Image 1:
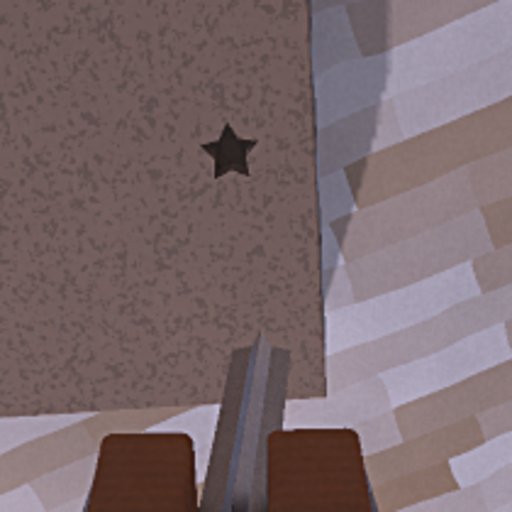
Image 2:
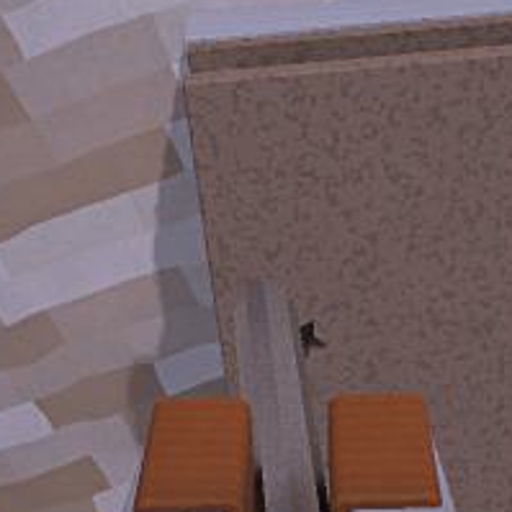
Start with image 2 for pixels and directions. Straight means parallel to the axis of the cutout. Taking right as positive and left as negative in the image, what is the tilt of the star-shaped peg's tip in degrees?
-3°
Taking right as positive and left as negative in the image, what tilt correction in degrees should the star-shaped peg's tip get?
3°
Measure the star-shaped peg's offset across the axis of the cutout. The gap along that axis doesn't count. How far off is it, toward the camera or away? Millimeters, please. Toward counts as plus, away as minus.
+21.3 mm
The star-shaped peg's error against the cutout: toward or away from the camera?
Toward
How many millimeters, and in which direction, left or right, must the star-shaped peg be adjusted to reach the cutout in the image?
5.1 mm, right
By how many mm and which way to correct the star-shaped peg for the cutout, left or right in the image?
5.1 mm right
